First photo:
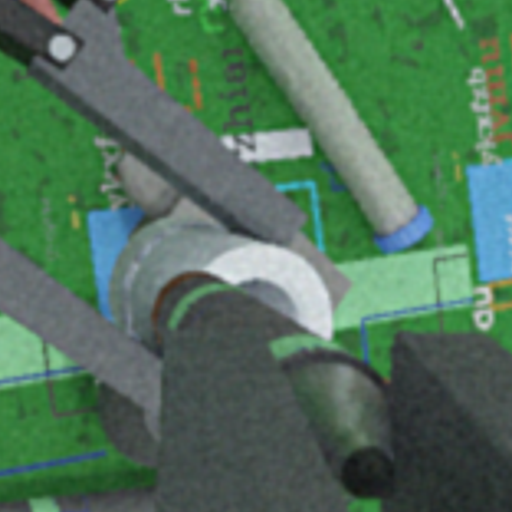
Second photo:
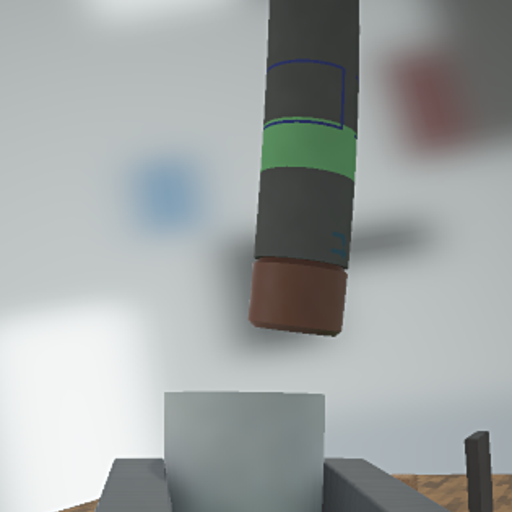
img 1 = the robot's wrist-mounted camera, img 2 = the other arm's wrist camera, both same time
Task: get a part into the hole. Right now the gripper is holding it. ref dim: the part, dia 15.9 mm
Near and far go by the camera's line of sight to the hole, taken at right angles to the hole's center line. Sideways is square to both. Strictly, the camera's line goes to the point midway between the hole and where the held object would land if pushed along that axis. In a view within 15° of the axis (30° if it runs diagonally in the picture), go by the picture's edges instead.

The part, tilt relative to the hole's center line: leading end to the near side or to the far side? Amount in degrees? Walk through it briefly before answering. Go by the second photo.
Leading end at (294, 331)
50 mm back along its center line: (313, 54)
If it were straight, that would be at (281, 71)
The difference has a component of 21.0 px to the near side
At about 2.81 px/mm, that's 21.0 / 2.81 = 7.5 mm
Its tail end leans asin(7.5 / 50) = 9° that way, so its leading end points to the far side
Answer: far side, 9°
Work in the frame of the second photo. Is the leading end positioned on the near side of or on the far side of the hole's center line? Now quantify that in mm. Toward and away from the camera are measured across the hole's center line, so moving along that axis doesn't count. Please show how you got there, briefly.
The second photo: leading end at (294, 331), hole at (244, 393)
The first photo: leading end at (196, 315), hole at (257, 327)
Let g be the gap along the axis, d the offset away from the second photo's camera, and s the offset to the right in the second photo
s ≈ 8.9 mm
In the second photo it looks 10.6 mm out along the axis: 1.0 g - 0.01 d = 10.6
In the first photo it looks -10.5 mm out along the axis: 0.39 g + 0.84 d - 0.38 s = -10.5
Solving: g = 10.5 mm, d = -13.3 mm
Answer: near side, 13.3 mm
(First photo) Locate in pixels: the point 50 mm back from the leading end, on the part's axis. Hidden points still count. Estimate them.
(245, 360)
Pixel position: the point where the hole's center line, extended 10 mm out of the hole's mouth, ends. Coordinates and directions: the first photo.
(276, 337)
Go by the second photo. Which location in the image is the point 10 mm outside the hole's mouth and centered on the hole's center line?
(244, 341)
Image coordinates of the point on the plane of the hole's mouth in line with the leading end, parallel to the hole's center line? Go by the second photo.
(294, 392)
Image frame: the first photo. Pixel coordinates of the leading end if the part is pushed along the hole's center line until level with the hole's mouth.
(178, 306)
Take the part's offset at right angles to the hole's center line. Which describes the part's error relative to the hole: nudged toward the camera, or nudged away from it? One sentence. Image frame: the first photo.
It's nudged toward the camera.
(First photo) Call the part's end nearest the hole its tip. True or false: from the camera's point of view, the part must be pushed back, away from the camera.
True
